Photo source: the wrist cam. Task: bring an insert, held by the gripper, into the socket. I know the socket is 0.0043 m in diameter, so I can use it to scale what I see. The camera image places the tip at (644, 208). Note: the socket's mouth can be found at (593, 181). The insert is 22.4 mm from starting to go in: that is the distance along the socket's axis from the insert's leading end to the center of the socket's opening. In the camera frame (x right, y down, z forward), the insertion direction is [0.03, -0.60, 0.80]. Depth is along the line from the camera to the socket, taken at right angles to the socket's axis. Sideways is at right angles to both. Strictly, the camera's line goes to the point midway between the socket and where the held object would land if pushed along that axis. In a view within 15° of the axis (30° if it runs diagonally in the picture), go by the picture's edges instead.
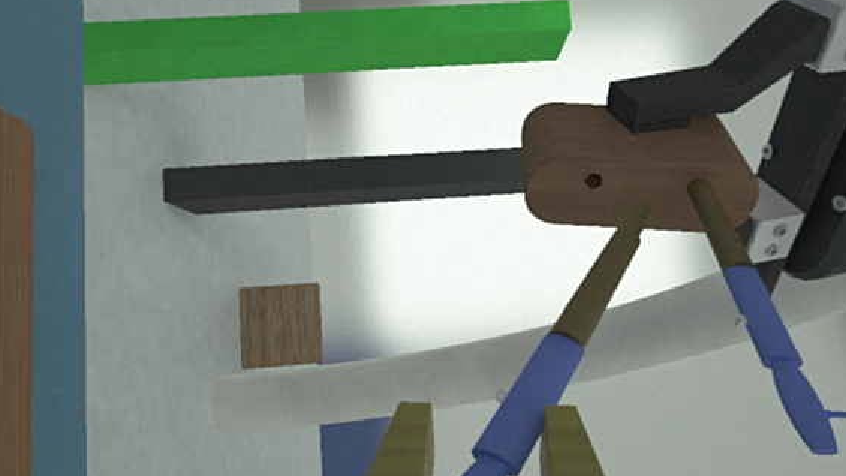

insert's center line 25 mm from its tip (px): (605, 275)
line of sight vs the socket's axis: 32.6°
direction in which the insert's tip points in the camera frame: [0.48, -0.51, 0.72]
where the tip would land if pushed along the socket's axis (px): (627, 155)

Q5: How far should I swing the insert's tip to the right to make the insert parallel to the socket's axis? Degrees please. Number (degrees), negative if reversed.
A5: -24.5

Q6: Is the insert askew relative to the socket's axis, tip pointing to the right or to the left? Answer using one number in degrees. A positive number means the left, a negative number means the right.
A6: -24.5

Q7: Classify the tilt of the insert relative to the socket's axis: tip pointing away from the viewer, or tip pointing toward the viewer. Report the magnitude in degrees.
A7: 11.0° away

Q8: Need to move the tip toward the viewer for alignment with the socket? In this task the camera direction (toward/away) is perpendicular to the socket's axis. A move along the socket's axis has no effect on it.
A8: no

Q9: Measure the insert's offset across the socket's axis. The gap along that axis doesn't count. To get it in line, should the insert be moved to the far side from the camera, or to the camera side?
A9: To the far side from the camera, 4.4 mm.
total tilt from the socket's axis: 26.7°
